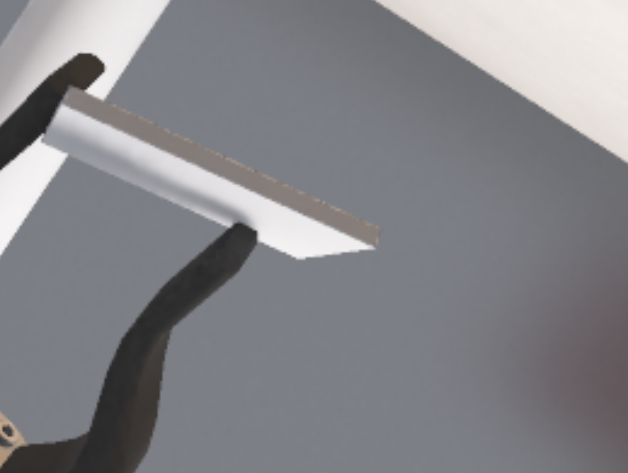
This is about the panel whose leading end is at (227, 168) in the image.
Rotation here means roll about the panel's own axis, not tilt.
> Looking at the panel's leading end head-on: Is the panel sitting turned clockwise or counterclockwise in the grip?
counterclockwise
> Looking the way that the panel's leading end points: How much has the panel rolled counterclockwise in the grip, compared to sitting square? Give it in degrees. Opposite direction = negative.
-23
